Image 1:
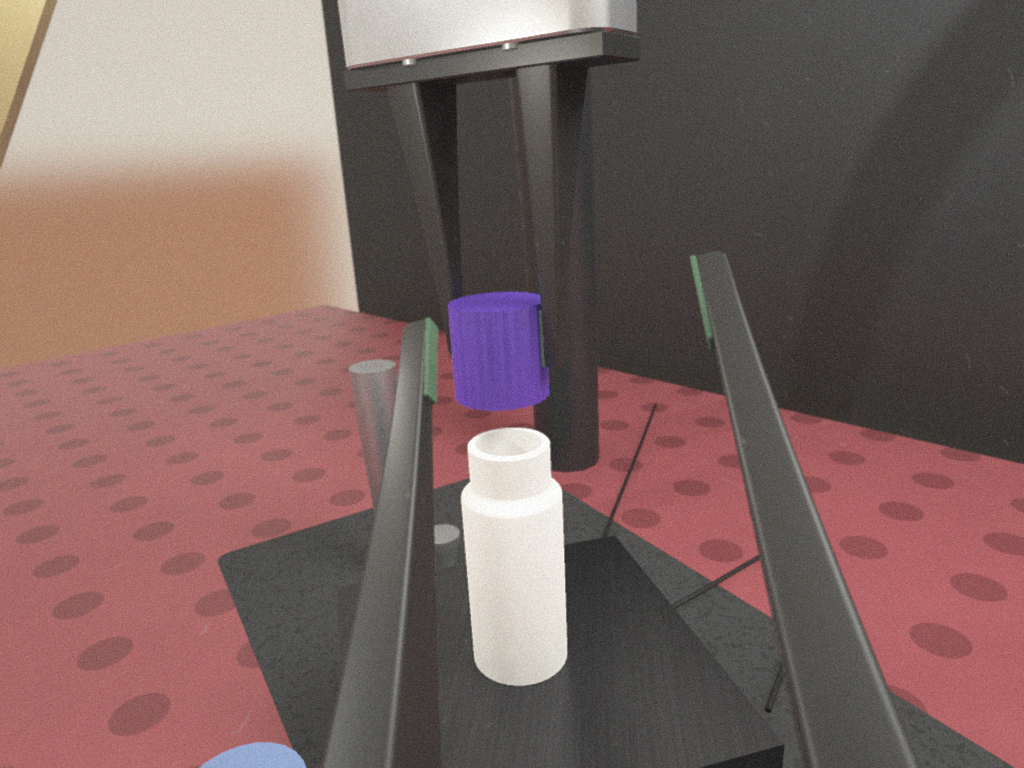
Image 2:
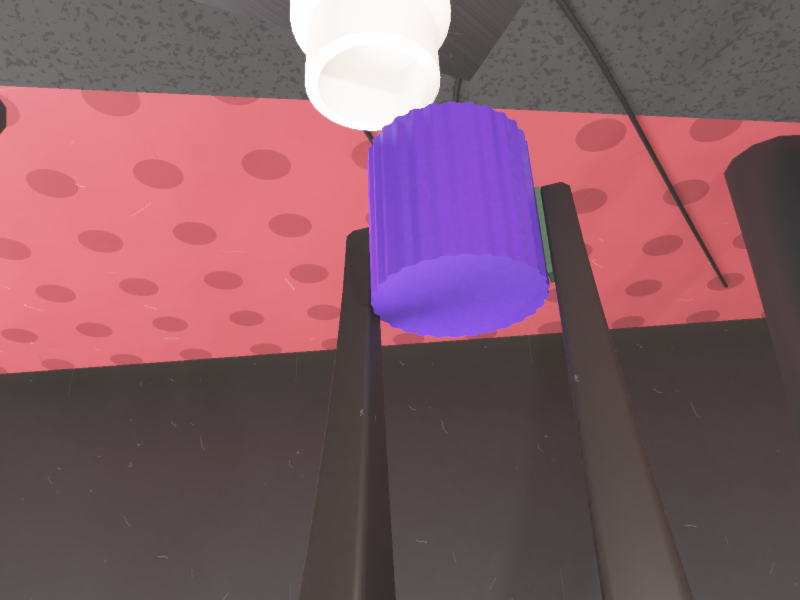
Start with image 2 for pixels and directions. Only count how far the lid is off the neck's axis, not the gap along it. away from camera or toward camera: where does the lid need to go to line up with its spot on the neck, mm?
toward camera, 9.6 mm
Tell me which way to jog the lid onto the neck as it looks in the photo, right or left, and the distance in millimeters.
Left, 13.3 millimeters
